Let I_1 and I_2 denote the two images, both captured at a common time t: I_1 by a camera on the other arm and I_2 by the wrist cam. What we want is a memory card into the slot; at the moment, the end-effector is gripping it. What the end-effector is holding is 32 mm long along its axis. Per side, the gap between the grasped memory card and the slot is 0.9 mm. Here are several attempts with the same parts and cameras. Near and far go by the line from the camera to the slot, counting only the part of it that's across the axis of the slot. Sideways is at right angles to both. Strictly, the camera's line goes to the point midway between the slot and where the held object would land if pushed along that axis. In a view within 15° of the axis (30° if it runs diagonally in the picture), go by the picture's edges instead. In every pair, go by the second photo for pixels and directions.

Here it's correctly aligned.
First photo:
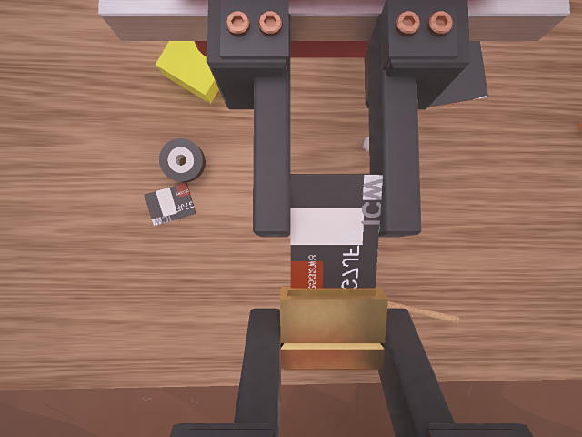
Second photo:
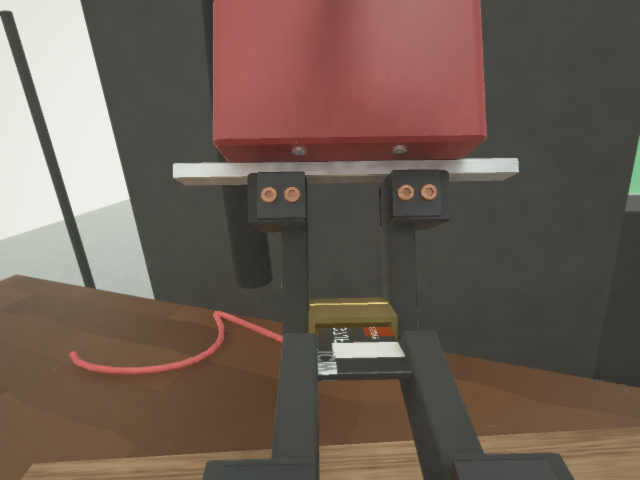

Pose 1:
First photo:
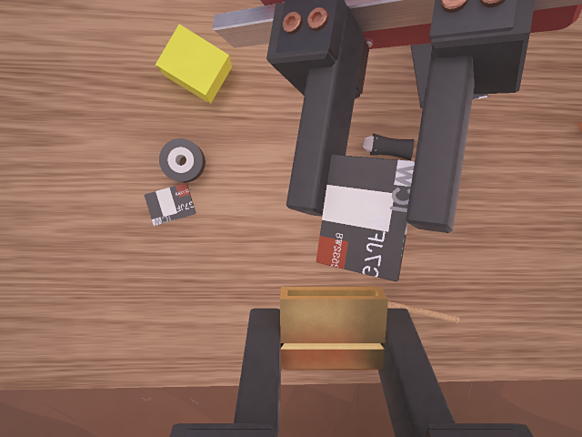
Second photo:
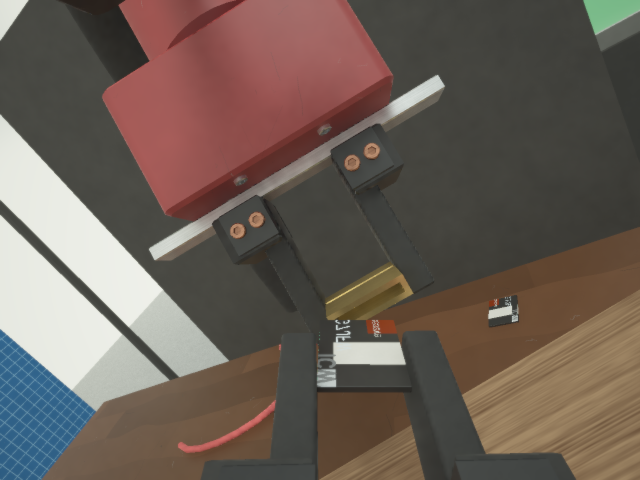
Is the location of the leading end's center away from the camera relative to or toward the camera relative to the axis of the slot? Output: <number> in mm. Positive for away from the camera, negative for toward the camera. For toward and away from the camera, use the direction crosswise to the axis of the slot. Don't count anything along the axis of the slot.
+1.8

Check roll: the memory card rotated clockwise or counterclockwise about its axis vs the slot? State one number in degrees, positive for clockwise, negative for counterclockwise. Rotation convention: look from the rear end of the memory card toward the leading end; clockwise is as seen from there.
+30

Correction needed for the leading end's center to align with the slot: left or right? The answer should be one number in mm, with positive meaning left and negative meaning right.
-6.1

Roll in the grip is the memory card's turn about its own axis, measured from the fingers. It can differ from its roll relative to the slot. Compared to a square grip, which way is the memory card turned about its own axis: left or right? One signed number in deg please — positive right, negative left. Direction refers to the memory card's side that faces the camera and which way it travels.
0

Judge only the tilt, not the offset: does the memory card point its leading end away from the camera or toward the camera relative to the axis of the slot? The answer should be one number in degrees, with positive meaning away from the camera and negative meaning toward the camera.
-10

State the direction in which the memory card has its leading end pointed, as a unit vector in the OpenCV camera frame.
[0.02, -0.35, 0.94]

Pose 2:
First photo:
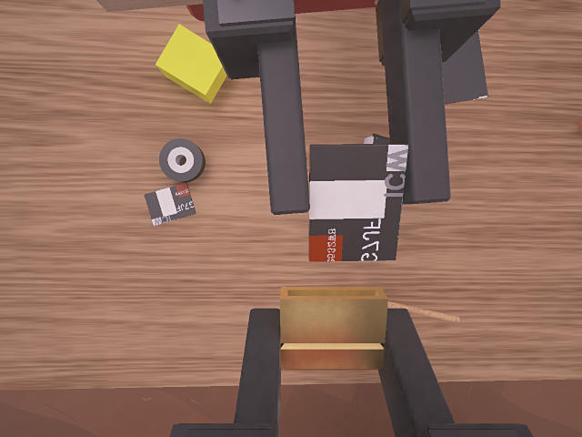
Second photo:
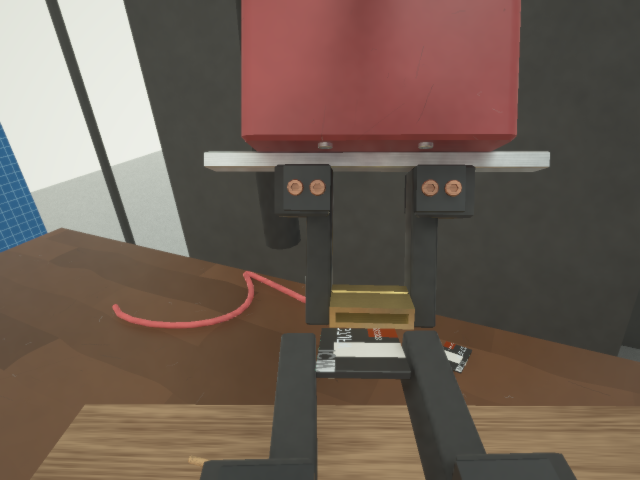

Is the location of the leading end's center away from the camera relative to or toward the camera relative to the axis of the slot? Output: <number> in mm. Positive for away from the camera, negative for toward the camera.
-0.6

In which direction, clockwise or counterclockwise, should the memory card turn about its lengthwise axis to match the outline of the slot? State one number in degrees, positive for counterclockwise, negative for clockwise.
-1

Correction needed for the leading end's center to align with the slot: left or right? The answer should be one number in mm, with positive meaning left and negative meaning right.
-5.1

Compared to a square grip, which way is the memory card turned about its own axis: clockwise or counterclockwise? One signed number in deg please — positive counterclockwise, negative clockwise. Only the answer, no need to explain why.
0

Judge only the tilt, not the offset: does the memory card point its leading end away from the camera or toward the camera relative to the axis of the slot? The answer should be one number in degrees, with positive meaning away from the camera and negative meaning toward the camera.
+8

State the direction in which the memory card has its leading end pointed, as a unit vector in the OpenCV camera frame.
[0.05, -0.13, 0.99]
